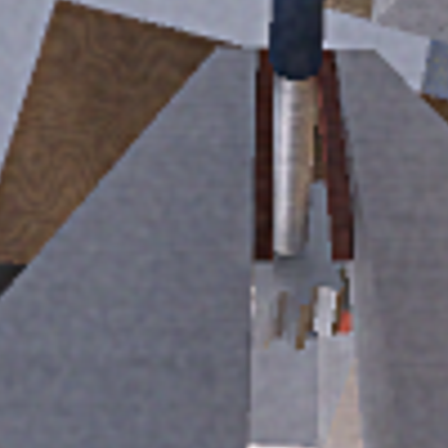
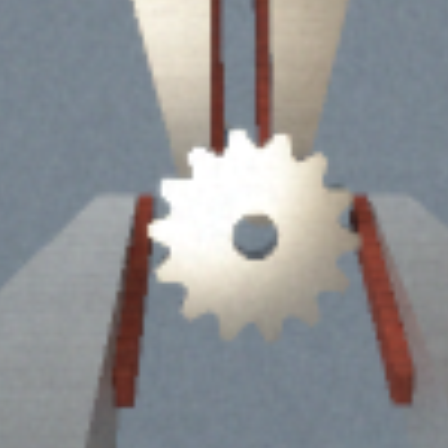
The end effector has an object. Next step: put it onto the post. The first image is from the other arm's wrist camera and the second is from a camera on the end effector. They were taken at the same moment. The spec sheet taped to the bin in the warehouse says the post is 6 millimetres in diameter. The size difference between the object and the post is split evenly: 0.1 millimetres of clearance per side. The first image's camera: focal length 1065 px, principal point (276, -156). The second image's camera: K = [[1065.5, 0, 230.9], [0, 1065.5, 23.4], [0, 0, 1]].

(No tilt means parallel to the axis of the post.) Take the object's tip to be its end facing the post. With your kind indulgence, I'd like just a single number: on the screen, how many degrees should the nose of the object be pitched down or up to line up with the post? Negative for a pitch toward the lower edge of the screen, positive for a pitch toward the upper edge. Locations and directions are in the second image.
+4°
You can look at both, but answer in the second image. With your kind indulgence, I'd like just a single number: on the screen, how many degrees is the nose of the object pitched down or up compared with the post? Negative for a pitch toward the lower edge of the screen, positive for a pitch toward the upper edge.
-4°
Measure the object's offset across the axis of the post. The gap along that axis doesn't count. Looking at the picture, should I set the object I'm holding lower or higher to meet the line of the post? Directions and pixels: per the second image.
higher
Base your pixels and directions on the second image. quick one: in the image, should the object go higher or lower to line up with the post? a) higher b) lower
a
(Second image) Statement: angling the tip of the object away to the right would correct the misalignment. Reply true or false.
false
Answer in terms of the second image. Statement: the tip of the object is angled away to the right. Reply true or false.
true
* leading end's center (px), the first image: (279, 231)
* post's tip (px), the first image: (288, 238)
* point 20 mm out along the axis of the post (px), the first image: (285, 318)
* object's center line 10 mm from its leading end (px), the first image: (274, 276)
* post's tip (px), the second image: (260, 205)
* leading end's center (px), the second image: (252, 228)
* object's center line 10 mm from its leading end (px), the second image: (254, 236)
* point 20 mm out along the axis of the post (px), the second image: (277, 232)
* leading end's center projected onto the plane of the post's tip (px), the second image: (251, 225)
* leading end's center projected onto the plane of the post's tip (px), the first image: (279, 223)
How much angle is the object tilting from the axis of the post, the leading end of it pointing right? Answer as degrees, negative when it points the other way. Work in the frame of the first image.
3
